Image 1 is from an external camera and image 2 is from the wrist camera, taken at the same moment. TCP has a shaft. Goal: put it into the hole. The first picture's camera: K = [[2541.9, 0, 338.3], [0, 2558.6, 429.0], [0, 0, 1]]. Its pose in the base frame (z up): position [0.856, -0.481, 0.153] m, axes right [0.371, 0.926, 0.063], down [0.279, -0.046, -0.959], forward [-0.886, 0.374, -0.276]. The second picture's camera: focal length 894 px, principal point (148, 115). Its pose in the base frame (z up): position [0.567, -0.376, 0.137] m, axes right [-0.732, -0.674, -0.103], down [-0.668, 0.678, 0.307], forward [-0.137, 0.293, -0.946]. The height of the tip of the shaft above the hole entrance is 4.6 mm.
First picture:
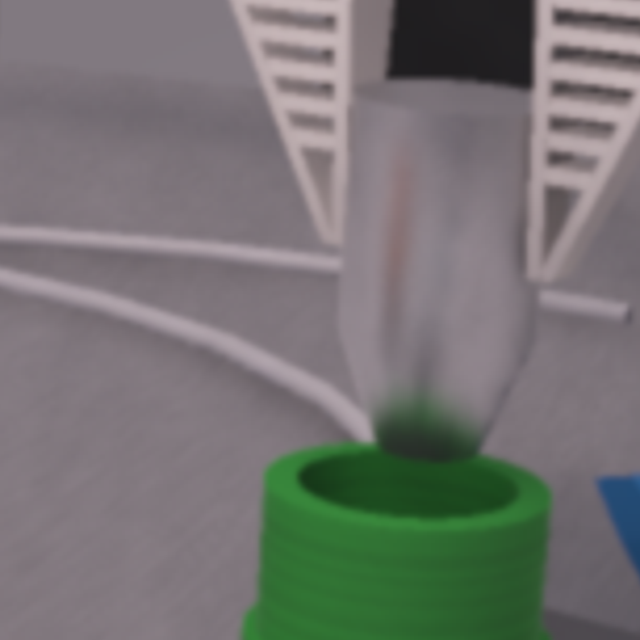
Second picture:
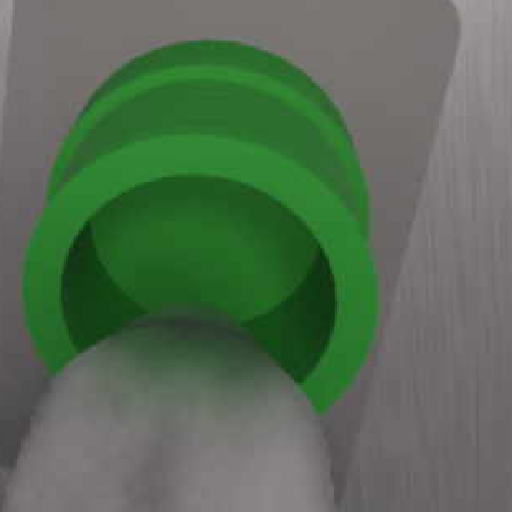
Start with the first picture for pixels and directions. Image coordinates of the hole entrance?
(408, 483)

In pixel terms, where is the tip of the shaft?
(427, 446)

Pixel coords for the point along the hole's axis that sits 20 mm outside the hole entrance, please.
(417, 350)

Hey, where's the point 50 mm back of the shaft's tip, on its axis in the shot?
(454, 106)

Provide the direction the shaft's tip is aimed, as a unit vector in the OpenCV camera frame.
[-0.07, 0.96, 0.29]

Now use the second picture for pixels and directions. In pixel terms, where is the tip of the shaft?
(188, 360)

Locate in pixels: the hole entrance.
(196, 303)

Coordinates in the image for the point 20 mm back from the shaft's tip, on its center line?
(174, 479)

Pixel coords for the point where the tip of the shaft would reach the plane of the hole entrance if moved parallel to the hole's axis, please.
(190, 339)

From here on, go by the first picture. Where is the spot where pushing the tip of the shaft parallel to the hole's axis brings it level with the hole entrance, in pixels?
(425, 476)

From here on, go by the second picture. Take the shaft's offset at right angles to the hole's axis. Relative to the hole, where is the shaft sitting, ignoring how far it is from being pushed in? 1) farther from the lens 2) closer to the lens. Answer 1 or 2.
1

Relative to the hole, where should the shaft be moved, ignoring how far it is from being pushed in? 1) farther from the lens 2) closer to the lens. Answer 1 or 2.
2

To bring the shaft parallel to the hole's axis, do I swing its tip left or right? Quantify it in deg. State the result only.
Left, 0.4°

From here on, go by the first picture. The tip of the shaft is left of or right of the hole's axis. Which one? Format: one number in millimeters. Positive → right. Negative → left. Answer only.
2.4

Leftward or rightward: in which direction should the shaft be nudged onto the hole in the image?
Leftward
